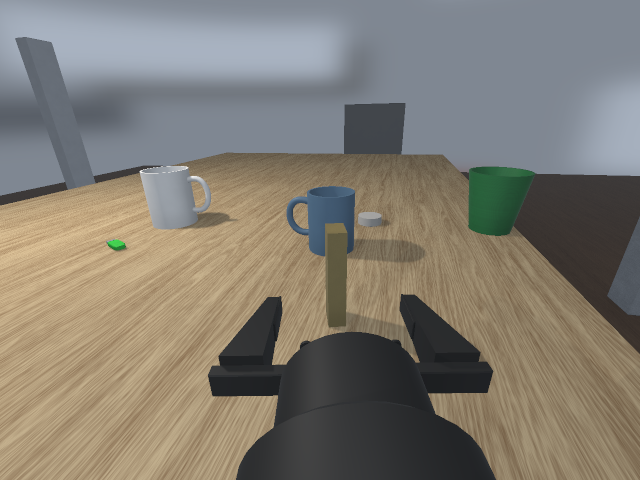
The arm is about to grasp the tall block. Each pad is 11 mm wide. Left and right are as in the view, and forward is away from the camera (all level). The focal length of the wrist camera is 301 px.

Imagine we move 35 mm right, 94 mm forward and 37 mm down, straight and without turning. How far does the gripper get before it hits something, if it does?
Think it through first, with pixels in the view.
Path of the gripper's tip: [340, 303] to [371, 277]
Height above the table: 84 mm to 47 mm
After 94 mm, a finger hits the tall block at [328, 285].
Answer: About 94 mm

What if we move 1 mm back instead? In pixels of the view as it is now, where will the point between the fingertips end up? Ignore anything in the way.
[341, 304]

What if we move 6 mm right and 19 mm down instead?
[350, 329]

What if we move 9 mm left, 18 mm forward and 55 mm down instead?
[326, 353]

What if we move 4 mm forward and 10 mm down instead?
[340, 312]
